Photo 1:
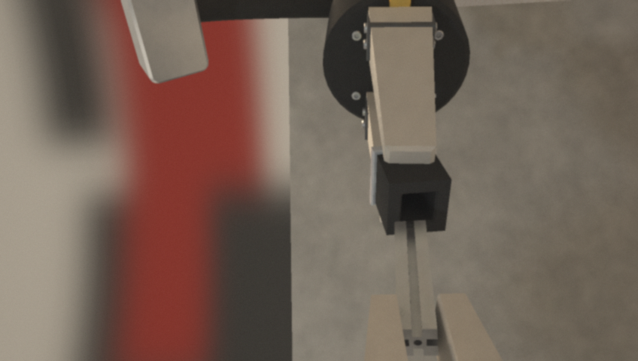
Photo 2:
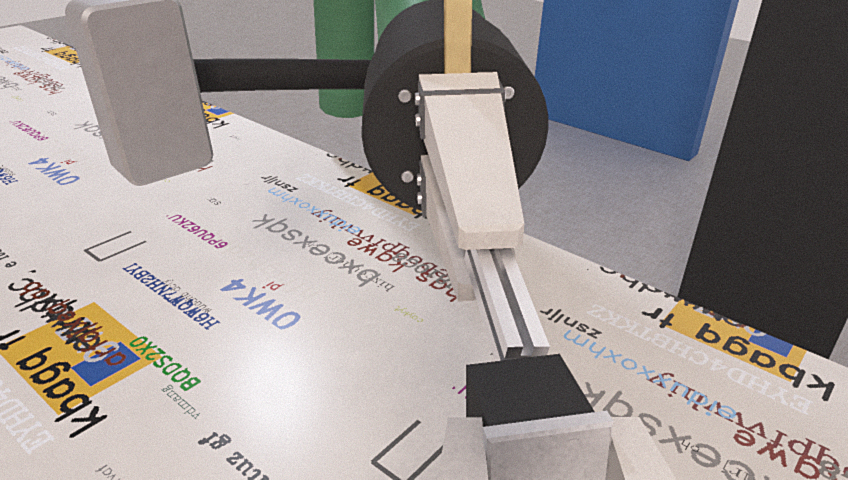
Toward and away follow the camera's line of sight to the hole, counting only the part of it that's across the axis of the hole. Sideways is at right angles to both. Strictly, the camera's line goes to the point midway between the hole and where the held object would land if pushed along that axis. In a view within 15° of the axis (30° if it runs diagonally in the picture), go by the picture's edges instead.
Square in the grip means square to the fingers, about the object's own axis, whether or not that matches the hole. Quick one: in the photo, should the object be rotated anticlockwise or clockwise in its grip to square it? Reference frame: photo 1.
It should be rotated clockwise in its grip.

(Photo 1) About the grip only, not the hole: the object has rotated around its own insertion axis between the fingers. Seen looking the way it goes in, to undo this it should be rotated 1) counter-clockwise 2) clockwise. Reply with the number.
2

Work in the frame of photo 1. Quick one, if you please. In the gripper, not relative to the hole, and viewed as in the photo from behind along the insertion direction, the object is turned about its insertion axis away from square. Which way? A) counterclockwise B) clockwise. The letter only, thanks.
A

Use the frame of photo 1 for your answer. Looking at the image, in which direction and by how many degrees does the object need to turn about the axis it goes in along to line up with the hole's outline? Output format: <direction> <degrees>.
clockwise 7

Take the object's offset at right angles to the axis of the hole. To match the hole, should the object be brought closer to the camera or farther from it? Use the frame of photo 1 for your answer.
Closer

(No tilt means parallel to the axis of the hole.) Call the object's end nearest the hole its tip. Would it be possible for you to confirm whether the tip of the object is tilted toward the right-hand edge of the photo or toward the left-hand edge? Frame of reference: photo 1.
It is tilted toward the right-hand edge.

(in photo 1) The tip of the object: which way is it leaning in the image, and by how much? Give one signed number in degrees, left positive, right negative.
-11°

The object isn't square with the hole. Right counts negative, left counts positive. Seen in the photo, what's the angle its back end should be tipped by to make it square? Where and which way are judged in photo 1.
-11°

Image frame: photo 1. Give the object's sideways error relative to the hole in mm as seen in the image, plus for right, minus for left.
-5.7 mm

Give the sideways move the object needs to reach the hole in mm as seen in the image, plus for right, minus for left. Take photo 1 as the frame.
+5.7 mm
